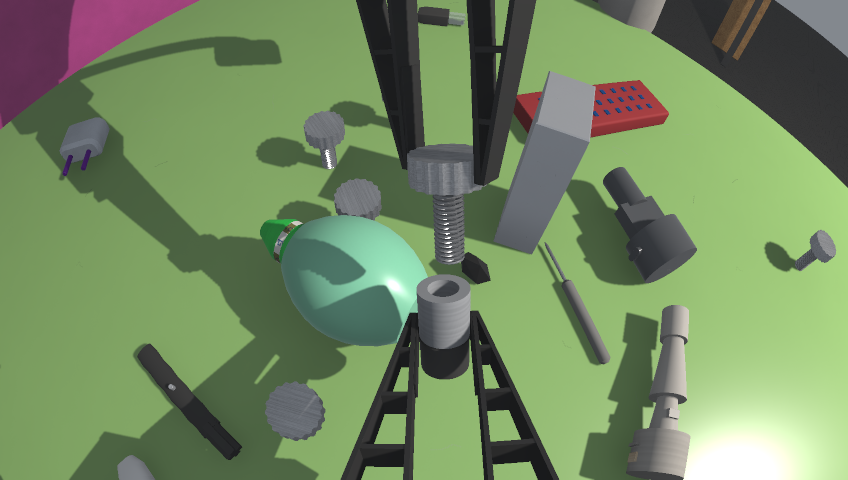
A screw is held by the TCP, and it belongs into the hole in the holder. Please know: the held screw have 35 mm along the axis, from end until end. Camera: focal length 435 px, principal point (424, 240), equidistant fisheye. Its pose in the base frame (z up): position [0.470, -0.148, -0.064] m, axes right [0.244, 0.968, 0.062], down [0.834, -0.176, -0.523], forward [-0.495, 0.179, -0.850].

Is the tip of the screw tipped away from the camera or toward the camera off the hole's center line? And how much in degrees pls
0°
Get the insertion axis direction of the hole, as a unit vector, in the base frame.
[0.54, -0.04, -0.84]
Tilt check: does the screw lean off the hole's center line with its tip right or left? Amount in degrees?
0°
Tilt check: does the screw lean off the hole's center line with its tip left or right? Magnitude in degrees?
0°
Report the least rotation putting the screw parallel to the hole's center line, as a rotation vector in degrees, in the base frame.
[0, 0, 0]
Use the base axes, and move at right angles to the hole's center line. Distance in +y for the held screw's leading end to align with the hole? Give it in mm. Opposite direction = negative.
-2.6
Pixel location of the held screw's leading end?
(449, 257)
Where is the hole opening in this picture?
(443, 288)
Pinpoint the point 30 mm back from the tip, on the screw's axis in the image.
(447, 169)
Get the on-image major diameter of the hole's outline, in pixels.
32 px
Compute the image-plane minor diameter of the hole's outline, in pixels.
17 px
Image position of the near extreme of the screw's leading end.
(450, 265)
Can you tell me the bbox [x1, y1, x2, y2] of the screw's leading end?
[435, 251, 464, 264]
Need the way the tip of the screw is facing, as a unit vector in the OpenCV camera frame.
[0.05, 0.90, 0.44]
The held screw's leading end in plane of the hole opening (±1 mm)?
No
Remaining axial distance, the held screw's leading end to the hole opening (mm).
11.0 mm
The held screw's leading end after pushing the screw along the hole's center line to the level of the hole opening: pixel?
(450, 286)
